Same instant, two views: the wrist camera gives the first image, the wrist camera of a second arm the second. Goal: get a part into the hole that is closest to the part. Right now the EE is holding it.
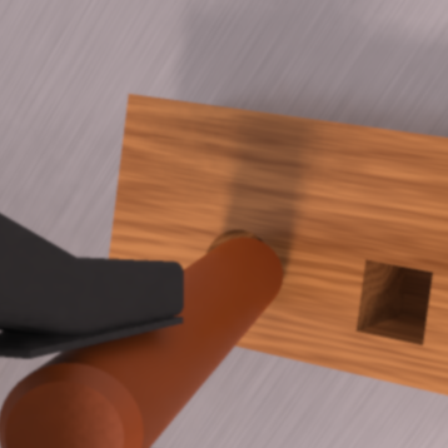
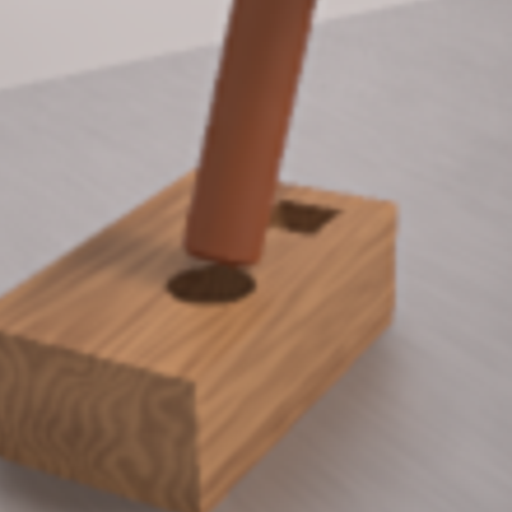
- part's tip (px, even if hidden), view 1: (246, 273)
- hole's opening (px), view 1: (238, 270)
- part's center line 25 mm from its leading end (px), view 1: (216, 300)
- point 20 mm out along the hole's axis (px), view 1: (181, 279)
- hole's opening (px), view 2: (211, 285)
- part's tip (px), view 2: (219, 260)
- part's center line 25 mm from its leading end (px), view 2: (243, 144)
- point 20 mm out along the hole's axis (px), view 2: (208, 197)
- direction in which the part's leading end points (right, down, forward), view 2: [-0.20, 0.96, 0.18]
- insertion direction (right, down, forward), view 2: [0.04, 0.89, 0.46]
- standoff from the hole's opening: 3.8 mm
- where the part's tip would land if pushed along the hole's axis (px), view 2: (219, 276)
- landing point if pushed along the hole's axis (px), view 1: (255, 271)
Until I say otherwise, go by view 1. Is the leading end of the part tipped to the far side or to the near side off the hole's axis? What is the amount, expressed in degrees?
19° to the far side
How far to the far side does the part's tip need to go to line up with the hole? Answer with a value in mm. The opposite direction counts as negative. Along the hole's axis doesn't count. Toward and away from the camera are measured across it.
4.6
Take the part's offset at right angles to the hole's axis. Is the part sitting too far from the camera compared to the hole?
No
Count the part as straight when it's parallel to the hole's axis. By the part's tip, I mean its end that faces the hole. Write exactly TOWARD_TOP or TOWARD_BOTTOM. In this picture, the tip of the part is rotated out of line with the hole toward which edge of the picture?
TOWARD_TOP
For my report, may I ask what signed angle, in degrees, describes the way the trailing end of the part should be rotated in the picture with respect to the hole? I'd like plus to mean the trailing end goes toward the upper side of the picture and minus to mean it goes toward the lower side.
+10°
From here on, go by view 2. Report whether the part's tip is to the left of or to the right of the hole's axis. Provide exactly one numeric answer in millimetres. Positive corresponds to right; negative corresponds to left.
1.9
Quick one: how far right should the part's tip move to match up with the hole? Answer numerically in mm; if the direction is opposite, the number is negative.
-1.9
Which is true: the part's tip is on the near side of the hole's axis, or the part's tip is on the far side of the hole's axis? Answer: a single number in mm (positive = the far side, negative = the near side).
4.3
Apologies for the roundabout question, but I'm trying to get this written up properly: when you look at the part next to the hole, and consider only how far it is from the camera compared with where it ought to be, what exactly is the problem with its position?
It's too far from the camera
